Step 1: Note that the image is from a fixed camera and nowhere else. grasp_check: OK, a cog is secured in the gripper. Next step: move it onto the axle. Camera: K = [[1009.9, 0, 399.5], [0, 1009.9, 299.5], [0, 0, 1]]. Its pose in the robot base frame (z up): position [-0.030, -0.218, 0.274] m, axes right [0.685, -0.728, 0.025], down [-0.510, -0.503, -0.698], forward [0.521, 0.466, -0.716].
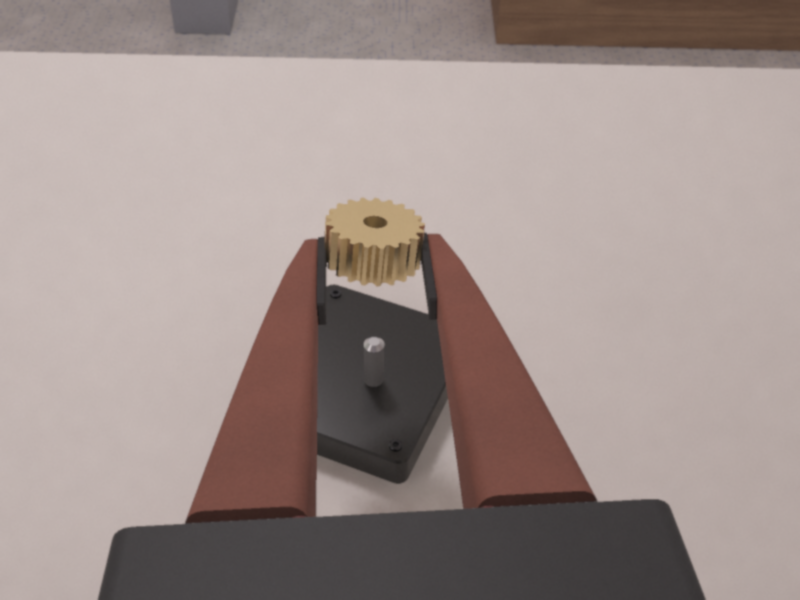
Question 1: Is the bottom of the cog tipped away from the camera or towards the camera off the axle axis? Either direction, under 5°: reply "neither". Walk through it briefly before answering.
Bottom at (372, 259)
10 mm back along its center line: (374, 229)
If it were straight, that would be at (372, 233)
The difference has a component of 4.5 px away from the camera
At about 2.35 px/mm, that's 4.5 / 2.35 = 1.9 mm
Its tail end leans asin(1.9 / 10) = 11° that way, so its bottom points towards the camera
Answer: Towards

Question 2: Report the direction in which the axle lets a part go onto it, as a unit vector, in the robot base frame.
[0.00, 0.00, -1.00]

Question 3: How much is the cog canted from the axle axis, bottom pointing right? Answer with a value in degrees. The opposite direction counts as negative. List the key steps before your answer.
Bottom at (372, 259)
10 mm back along its center line: (374, 229)
If it were straight, that would be at (372, 233)
The difference has a component of 2.5 px right
At about 3.52 px/mm, that's 2.5 / 3.52 = 0.7 mm
Its tail end leans asin(0.7 / 10) = 4° that way, so its bottom points left
Answer: -4

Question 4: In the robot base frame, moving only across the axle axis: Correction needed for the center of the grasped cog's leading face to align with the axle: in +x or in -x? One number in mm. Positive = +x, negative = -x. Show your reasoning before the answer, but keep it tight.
Move right ≈ 0.8 mm, along [0.69, -0.72, 0.00]
Move away from the camera ≈ 0.1 mm, along [0.72, 0.69, 0.00]
x: 0.8 × 0.69 + 0.1 × 0.72 = 0.6 mm
Answer: 0.6

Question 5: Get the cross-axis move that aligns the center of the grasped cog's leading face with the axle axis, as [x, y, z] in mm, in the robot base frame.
[0.6, -0.5, 0.0]

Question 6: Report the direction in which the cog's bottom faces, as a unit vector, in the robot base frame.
[-0.19, -0.08, -0.98]

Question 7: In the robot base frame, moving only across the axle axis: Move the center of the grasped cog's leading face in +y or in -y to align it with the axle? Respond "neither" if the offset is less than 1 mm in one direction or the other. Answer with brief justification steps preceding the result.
Move right ≈ 0.8 mm, along [0.69, -0.72, 0.00]
Move away from the camera ≈ 0.1 mm, along [0.72, 0.69, 0.00]
y: 0.8 × -0.72 + 0.1 × 0.69 = -0.5 mm
Answer: neither

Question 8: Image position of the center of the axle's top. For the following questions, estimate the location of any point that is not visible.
(374, 341)

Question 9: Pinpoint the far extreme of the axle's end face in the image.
(374, 337)

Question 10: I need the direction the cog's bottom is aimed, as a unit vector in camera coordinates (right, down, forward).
[-0.09, 0.82, 0.56]

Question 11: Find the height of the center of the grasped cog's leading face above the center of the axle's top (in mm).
35.8 mm

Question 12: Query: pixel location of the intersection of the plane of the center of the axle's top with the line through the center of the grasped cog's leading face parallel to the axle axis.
(371, 341)
